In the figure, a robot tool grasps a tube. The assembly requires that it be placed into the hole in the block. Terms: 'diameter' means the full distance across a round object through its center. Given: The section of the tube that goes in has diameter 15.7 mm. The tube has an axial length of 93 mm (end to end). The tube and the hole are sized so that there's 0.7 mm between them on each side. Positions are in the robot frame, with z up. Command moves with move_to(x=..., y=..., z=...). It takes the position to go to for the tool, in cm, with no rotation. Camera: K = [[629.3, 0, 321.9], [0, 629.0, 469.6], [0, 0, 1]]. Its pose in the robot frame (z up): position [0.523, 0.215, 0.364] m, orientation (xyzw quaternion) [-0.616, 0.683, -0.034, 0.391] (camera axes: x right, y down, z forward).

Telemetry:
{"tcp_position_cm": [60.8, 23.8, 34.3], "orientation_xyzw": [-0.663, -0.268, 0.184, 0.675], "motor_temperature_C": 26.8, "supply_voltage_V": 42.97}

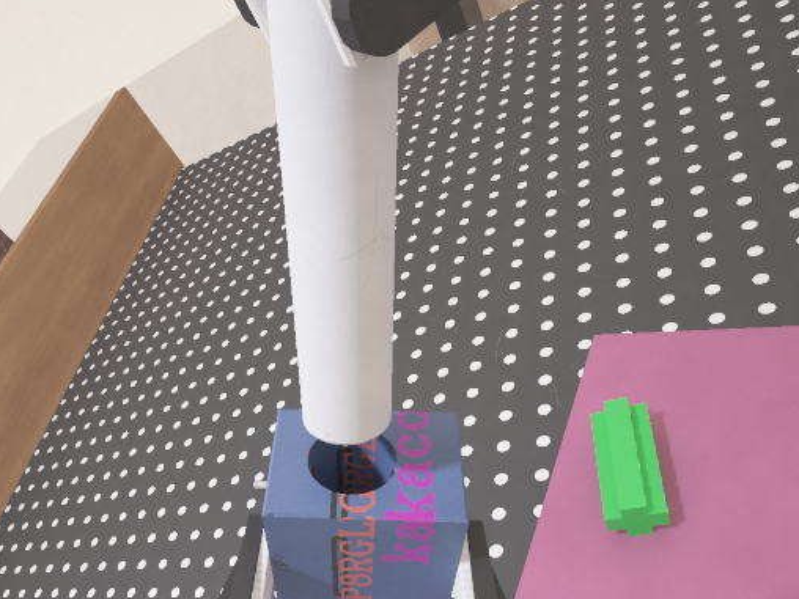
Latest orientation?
[-0.663, -0.268, 0.184, 0.675]
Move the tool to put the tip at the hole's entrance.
move_to(x=60.6, y=24.1, z=33.5)
